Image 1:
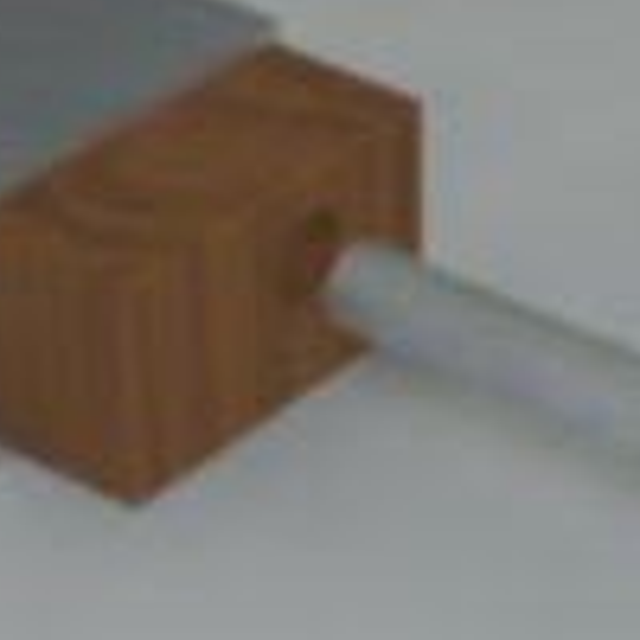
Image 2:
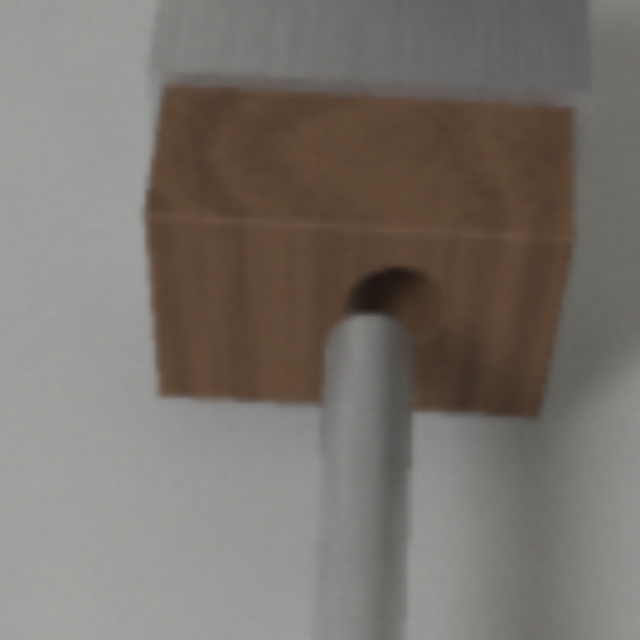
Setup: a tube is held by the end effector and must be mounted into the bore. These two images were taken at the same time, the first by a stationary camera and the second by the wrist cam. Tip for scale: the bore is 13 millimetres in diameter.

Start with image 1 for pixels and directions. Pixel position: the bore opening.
(314, 259)

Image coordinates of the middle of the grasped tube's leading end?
(355, 283)

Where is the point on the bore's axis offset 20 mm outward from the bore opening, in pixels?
(432, 309)

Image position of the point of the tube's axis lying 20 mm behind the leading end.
(476, 334)

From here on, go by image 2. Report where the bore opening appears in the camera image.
(397, 308)

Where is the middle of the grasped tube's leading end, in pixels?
(370, 348)

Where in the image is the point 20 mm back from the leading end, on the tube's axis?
(365, 459)

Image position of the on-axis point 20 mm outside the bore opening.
(392, 414)

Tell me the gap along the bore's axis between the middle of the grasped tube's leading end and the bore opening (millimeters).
10

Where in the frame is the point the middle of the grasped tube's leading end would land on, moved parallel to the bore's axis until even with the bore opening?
(373, 297)

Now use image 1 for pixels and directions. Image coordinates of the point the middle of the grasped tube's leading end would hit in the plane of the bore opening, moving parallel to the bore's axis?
(297, 258)

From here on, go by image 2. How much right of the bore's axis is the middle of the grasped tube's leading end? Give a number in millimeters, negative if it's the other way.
-3

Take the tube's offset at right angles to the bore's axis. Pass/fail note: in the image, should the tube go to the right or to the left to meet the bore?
To the right

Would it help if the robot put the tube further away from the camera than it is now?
Yes

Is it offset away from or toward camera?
Toward

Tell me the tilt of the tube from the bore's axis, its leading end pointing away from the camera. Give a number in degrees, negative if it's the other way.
0

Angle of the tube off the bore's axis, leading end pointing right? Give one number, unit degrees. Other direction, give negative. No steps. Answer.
0

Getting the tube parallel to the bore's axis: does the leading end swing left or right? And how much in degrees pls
0 deg

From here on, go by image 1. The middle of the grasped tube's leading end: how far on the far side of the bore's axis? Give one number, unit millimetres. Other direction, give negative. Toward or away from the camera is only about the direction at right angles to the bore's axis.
-4

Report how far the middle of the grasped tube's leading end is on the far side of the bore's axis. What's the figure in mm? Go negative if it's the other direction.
-4
